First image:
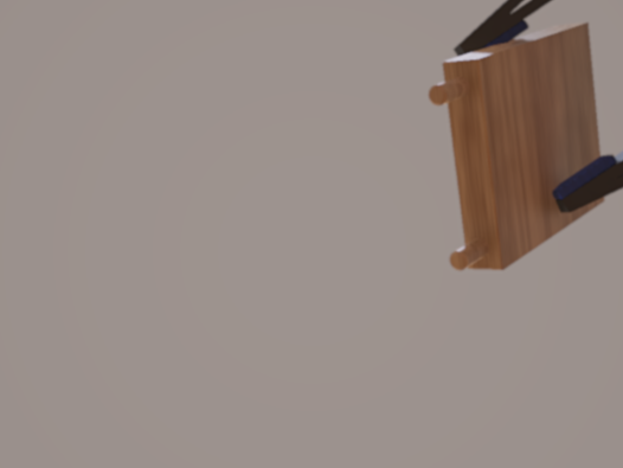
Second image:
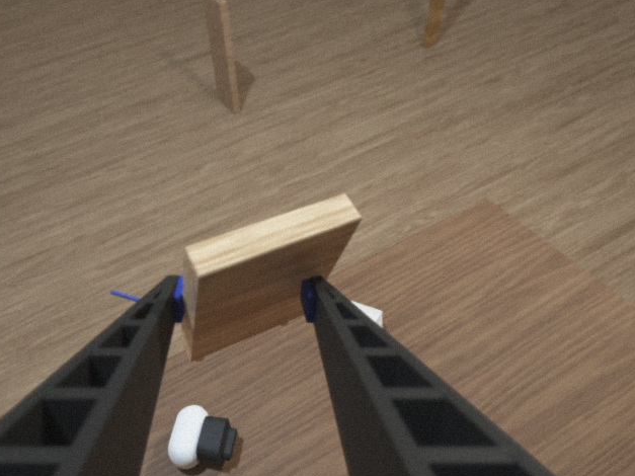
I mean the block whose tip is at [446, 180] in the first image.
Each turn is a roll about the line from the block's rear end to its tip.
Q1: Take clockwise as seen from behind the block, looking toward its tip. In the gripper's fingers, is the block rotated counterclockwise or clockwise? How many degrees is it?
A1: Counterclockwise, 26 degrees

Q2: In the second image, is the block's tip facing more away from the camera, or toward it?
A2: Away
